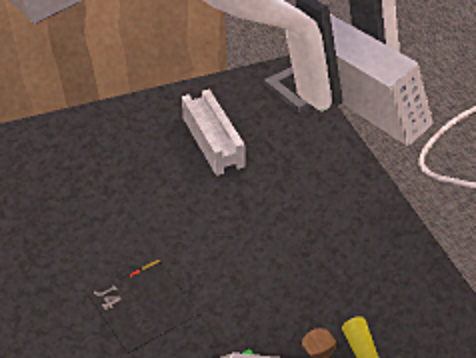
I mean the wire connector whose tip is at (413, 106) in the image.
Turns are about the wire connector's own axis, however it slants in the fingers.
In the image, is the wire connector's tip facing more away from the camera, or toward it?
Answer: toward

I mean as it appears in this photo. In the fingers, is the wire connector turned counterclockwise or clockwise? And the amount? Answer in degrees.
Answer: 11° counterclockwise

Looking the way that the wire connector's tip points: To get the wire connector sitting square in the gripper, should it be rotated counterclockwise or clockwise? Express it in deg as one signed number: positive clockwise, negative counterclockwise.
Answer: -11
